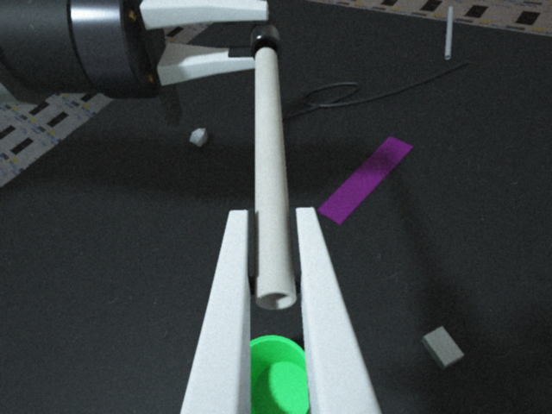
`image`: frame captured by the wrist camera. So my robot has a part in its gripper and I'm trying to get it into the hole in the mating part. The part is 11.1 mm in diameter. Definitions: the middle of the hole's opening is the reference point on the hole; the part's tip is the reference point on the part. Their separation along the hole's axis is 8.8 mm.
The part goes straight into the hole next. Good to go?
Yes. It's lined up and straight, so slide it straight in.
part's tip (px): [266, 58]
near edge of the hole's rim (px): [265, 38]
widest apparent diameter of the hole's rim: 24 px
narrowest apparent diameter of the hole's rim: 23 px
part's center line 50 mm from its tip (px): [268, 115]
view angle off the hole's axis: 25°
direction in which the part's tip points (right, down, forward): [-0.04, -0.75, 0.66]
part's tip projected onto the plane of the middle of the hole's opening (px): [265, 50]
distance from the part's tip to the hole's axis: 0.3 mm
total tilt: 0°
